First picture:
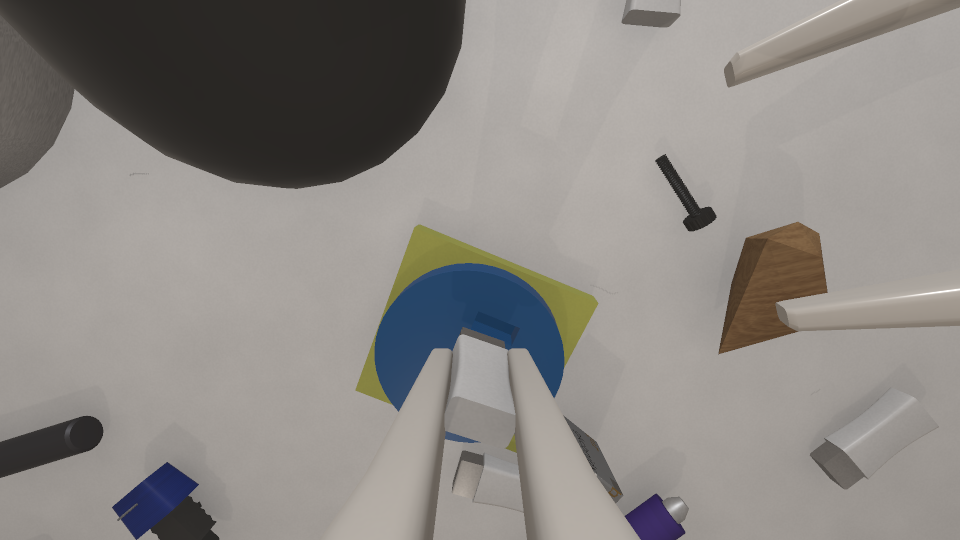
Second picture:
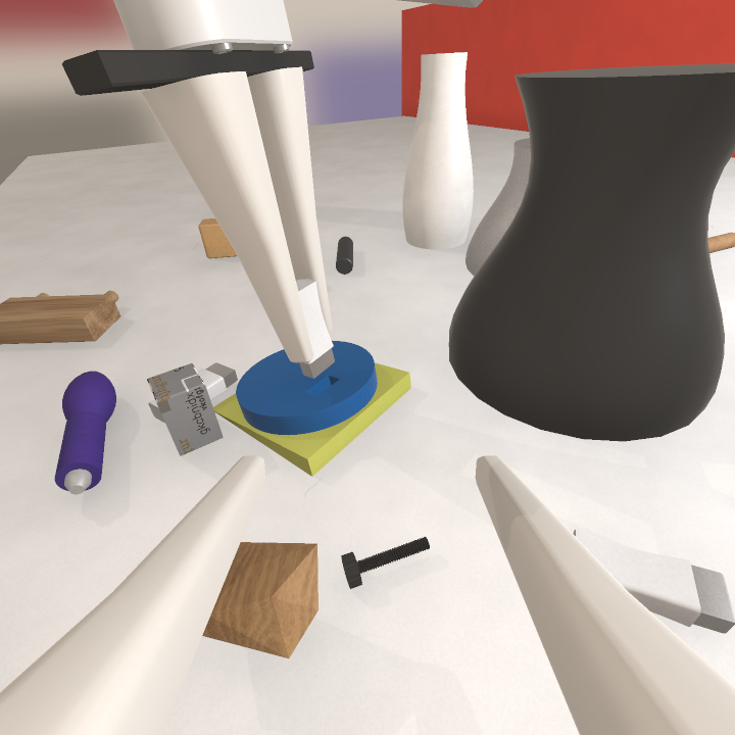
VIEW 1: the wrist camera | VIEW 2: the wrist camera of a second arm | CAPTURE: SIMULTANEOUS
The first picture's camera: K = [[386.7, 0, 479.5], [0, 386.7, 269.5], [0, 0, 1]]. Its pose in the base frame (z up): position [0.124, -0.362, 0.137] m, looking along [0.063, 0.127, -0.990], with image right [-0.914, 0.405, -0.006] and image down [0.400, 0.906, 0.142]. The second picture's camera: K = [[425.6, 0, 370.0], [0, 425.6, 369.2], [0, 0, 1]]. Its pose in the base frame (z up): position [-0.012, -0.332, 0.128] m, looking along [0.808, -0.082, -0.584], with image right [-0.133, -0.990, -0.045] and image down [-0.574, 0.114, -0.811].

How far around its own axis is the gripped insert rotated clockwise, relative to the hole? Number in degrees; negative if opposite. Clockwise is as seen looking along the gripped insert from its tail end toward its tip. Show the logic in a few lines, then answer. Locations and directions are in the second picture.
Across its tip, its midline runs from (309, 377) to (329, 360)
Matched to the hole, that would run from (309, 376) to (329, 360)
So it's rolled about 1° counterclockwise
Answer: -1

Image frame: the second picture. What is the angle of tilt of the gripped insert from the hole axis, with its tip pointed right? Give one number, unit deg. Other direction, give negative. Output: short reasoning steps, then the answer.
Tip at (319, 368)
20 mm back along its center line: (307, 328)
If it were straight, that would be at (309, 327)
The difference has a component of 2.1 px left
At about 2.46 px/mm, that's 2.1 / 2.46 = 0.9 mm
Its tail end leans asin(0.9 / 20) = 3° that way, so its tip points right
Answer: +3

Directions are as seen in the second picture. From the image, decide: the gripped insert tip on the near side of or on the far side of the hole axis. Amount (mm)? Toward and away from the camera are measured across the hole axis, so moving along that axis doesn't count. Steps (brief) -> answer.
The second picture: tip at (319, 368), hole at (322, 385)
The first picture: tip at (479, 342), hole at (495, 328)
Let g be the gap along the axis, d the offset away from the second picture's camera, and s the offset to the right in the second picture
s ≈ 0.4 mm
In the second picture it looks 7.4 mm out along the axis: 0.86 g + 0.52 d = 7.4
In the first picture it looks -4.5 mm across the axis (right is positive): -0.85 d - 0.53 s = -4.5
Solving: g = 5.6 mm, d = 5.0 mm
Answer: 5.0 mm to the far side

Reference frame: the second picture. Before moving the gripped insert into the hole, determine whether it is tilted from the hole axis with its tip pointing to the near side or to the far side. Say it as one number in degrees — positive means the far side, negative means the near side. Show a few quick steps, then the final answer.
If it were straight, the gripped insert would be seen about 61° from end-on
It's seen about 59° from end-on
Its tail end leans 61 - 59 = 2° to the near side, so its tip points to the far side
Answer: +2

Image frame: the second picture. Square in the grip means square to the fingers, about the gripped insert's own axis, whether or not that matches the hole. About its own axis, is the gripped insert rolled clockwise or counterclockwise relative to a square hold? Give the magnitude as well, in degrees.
21° clockwise
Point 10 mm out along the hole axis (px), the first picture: (494, 342)
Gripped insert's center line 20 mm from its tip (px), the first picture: (479, 377)
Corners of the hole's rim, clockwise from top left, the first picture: (478, 311), (520, 328), (511, 346), (470, 329)
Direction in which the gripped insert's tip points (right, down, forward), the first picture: [0.00, -0.28, 0.96]
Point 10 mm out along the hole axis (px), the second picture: (317, 365)
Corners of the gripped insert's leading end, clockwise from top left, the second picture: (304, 375), (324, 359), (334, 362), (314, 378)
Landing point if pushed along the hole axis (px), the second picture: (322, 379)
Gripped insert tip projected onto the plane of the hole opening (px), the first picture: (480, 334)

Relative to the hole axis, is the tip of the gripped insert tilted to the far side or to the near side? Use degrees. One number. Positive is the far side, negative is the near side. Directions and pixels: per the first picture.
-1

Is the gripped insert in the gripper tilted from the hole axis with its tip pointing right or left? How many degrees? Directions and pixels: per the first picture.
3° left

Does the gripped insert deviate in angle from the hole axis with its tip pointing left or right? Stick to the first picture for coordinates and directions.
Left
